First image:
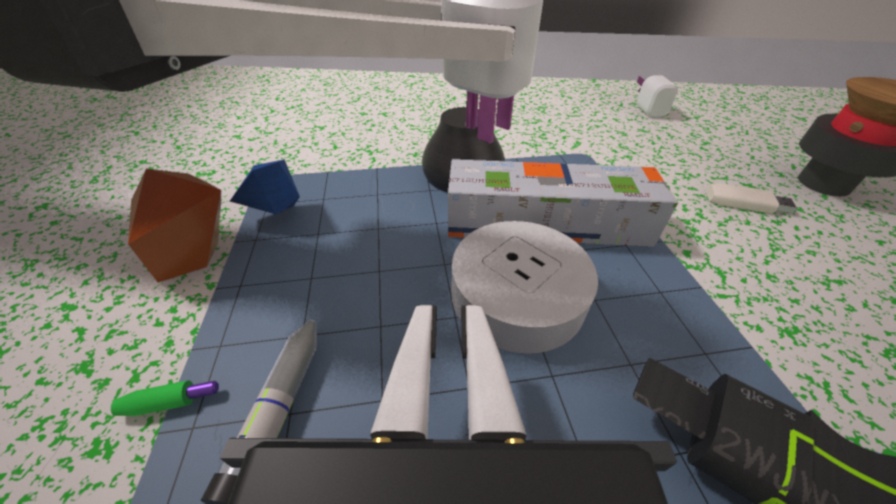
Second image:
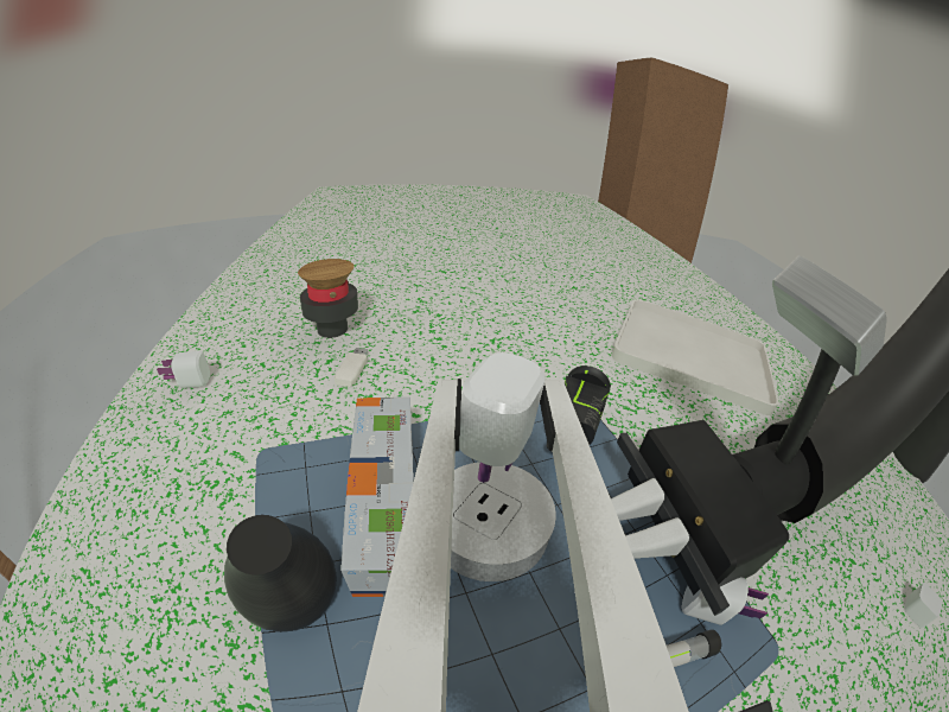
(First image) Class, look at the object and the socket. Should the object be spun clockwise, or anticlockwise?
clockwise
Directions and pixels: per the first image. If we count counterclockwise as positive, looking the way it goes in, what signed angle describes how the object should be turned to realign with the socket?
-7.1°
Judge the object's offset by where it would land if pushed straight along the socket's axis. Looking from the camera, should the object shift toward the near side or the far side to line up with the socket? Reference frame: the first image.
Near side
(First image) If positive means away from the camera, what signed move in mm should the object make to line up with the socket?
-6.3 mm
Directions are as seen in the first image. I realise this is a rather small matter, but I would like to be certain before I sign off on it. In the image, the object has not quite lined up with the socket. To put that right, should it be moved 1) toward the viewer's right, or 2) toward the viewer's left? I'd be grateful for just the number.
1
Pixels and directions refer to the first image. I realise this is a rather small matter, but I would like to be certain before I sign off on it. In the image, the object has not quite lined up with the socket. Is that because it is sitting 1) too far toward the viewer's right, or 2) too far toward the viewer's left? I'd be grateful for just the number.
2
